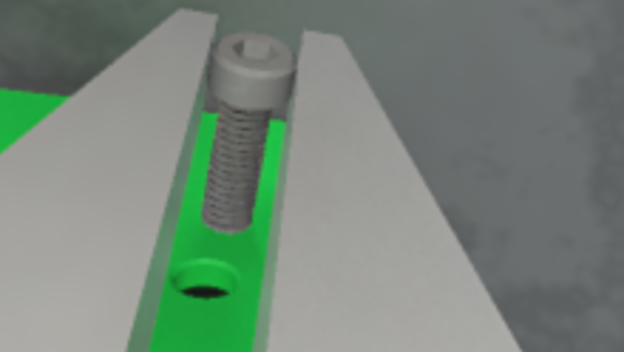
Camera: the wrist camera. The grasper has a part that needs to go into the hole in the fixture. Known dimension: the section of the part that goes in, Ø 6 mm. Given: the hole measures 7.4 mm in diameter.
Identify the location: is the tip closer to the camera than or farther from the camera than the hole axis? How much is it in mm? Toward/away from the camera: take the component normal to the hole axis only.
1.7 mm closer

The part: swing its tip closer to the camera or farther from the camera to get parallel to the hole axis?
Closer

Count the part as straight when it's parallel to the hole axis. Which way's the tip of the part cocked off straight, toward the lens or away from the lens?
Away
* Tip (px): (226, 219)
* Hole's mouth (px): (205, 278)
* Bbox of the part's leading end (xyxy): [200, 203, 251, 234]
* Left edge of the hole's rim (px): (173, 276)
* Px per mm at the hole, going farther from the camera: 4.8
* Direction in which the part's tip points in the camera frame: [-0.17, 0.91, 0.37]
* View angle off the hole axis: 58°
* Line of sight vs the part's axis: 55°
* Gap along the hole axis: 8.8 mm
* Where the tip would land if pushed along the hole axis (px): (222, 287)
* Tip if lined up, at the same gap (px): (209, 210)
